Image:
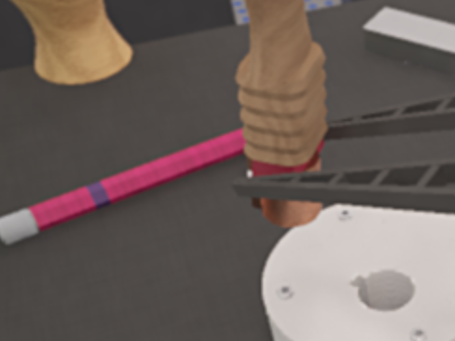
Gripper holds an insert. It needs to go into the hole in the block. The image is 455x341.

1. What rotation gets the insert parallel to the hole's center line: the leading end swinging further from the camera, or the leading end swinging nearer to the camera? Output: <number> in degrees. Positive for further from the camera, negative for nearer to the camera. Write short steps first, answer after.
Leading end at x=292, y=210
50 mm back along its center line: x=283, y=83
If it were straight, that would be at x=267, y=88
The difference has a component of 4.0 px further from the camera
At about 1.81 px/mm, that's 4.0 / 1.81 = 2.2 mm
Its top leans asin(2.2 / 50) = 3° that way, so its leading end points nearer to the camera
Answer: +3

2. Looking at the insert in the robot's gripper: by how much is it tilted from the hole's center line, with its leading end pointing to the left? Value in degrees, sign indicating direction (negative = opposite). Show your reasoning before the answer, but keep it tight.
Leading end at x=292, y=210
50 mm back along its center line: x=283, y=83
If it were straight, that would be at x=267, y=88
The difference has a component of 15.5 px to the right
At about 3.37 px/mm, that's 15.5 / 3.37 = 4.6 mm
Its top leans asin(4.6 / 50) = 5° that way, so its leading end points to the left
Answer: +5

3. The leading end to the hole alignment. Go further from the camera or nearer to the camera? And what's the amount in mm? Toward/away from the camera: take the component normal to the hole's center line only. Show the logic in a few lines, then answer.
Leading end at x=292, y=210, hole at x=386, y=289
Gap along the axis ≈ 26.5 mm
Pushed straight in, it lands at x=302, y=263
Its miss has a component of 38.4 px further from the camera
Scale that way ≈ 1.95 px/mm
Offset = 38.4 / 1.95 = 19.7 mm
Answer: Nearer, 19.7 mm

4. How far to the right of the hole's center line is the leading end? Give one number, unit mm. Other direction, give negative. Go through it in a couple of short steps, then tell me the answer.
Leading end at x=292, y=210, hole at x=386, y=289
Gap along the axis ≈ 26.5 mm
Pushed straight in, it lands at x=302, y=263
Its miss has a component of 78.8 px to the left
Scale that way ≈ 2.77 px/mm
Offset = 78.8 / 2.77 = 28.4 mm
Answer: -28.4

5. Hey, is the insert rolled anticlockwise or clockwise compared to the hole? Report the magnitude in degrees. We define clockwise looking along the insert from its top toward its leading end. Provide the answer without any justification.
Anticlockwise, 12°

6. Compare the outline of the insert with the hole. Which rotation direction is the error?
Counterclockwise
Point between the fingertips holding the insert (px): x=267, y=159
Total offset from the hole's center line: 34.6 mm
